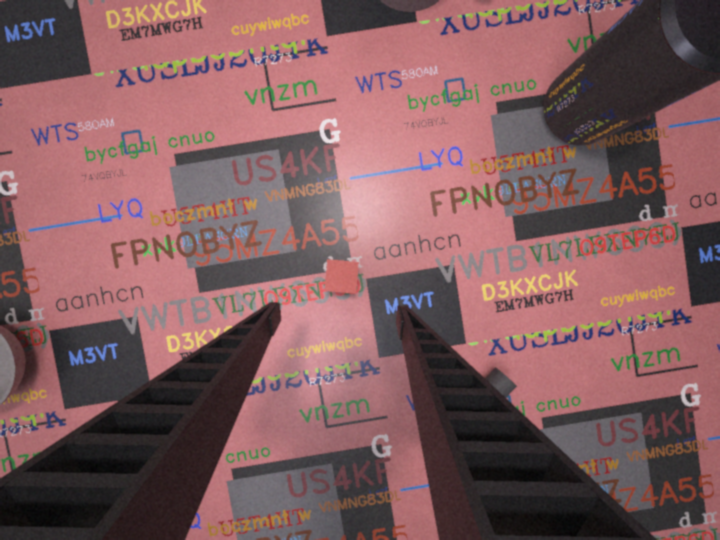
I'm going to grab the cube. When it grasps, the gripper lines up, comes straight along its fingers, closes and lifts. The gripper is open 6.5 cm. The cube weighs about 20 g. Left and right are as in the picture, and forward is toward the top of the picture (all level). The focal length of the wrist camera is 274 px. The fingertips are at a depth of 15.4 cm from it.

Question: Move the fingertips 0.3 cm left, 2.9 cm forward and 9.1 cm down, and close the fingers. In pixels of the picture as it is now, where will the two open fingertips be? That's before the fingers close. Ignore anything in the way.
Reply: (306, 260) and (379, 262)

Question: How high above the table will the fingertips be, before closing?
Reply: 2.6 cm

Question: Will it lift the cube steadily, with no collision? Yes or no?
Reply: Yes

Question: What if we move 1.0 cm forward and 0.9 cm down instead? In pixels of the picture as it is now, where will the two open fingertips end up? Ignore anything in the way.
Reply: (285, 290) and (394, 293)

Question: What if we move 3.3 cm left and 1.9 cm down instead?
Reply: (236, 306) and (339, 308)
